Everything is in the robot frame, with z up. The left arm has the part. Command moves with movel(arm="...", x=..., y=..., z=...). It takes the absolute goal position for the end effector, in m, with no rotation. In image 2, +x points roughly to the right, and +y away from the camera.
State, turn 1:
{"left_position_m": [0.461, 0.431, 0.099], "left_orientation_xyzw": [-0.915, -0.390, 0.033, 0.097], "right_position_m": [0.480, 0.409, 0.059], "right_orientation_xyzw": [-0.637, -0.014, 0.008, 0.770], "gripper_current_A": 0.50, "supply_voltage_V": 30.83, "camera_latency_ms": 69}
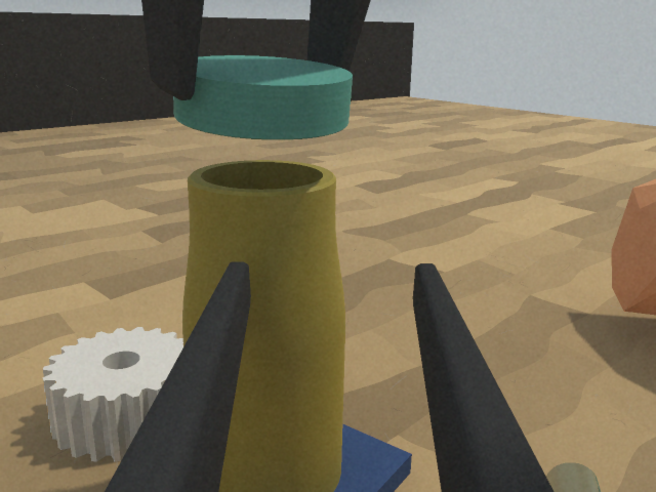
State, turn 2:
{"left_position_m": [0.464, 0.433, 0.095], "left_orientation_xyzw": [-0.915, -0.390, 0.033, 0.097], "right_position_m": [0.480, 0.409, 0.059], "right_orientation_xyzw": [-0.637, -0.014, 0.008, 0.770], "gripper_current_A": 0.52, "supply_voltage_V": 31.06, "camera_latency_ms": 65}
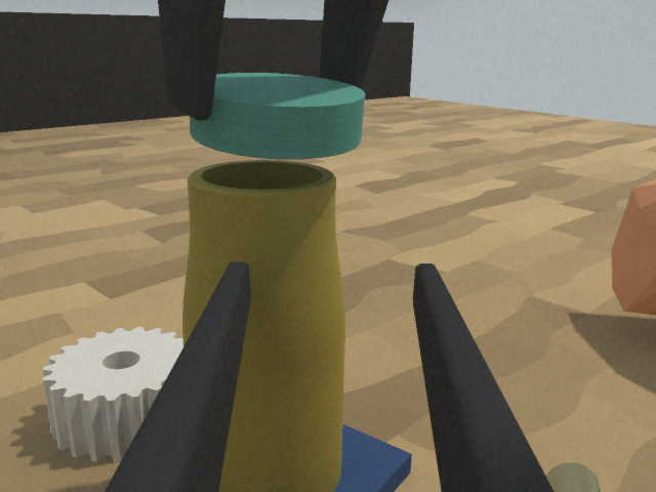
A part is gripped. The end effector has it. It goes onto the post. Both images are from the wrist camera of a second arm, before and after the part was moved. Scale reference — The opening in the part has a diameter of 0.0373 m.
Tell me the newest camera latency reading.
65 ms

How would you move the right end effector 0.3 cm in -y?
movel(arm="right", x=0.480, y=0.406, z=0.059)

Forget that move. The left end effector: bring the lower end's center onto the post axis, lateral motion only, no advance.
movel(arm="left", x=0.461, y=0.433, z=0.095)
